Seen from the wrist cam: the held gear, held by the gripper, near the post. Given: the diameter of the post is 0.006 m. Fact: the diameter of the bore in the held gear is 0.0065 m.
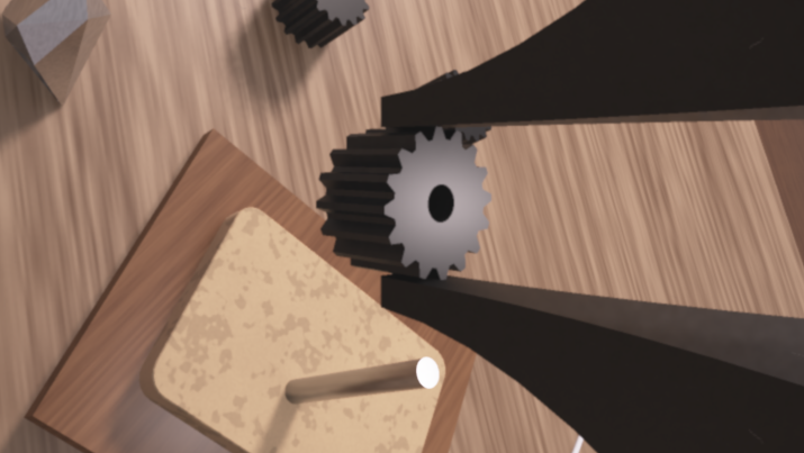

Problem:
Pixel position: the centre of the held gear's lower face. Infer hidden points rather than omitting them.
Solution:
x=371, y=198

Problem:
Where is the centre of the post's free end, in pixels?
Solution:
x=428, y=372

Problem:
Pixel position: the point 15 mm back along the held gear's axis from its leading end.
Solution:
x=429, y=202

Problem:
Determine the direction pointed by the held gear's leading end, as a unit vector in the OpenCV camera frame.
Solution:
[-0.64, 0.00, 0.77]

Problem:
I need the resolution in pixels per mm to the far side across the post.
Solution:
3.5

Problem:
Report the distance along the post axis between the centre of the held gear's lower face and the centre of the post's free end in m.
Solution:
0.015 m

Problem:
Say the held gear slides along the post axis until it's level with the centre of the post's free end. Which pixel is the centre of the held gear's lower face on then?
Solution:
x=323, y=217

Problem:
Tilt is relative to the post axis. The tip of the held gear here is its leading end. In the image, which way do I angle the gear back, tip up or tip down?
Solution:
Tip down

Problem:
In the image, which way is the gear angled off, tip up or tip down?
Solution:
Tip up

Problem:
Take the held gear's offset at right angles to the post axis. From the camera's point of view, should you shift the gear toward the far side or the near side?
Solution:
The far side

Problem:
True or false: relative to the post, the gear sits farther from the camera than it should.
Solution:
False

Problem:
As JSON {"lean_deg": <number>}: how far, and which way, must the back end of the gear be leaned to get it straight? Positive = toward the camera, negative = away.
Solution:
{"lean_deg": -2}

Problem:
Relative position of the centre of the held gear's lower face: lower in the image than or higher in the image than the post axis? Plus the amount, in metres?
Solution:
Higher, 0.035 m

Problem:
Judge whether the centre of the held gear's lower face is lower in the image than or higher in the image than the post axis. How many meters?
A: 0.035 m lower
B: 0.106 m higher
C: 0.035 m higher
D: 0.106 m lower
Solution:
C

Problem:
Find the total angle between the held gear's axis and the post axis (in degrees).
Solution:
18 degrees
